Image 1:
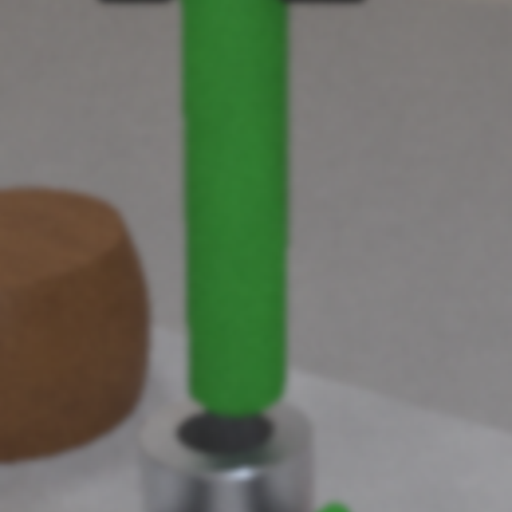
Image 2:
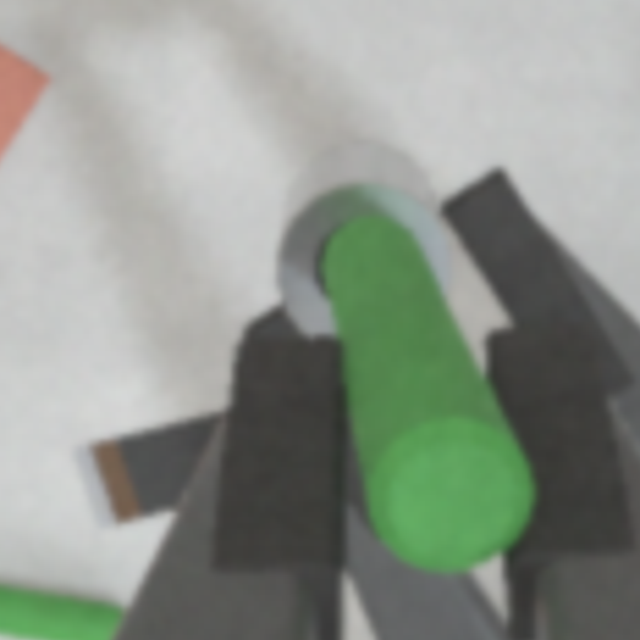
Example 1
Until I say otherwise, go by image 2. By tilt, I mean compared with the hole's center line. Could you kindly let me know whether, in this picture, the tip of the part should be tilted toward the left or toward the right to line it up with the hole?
The tip should be tilted toward the right.
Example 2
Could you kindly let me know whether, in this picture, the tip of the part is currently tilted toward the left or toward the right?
The tip is tilted toward the left.
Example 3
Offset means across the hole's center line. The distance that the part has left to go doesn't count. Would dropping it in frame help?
Yes
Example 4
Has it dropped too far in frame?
No
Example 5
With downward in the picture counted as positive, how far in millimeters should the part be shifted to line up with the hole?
+1.4 mm
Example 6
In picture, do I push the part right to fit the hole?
No
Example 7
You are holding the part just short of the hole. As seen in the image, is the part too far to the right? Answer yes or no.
Yes
